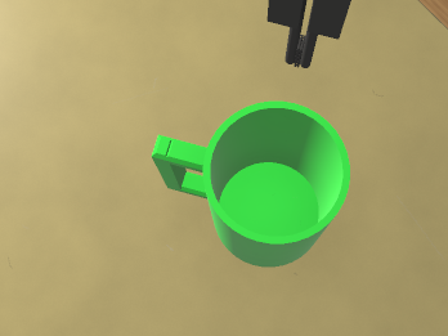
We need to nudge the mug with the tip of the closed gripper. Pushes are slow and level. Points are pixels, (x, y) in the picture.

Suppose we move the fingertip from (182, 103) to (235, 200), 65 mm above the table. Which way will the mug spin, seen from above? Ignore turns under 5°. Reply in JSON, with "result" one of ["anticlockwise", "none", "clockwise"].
{"result": "anticlockwise"}
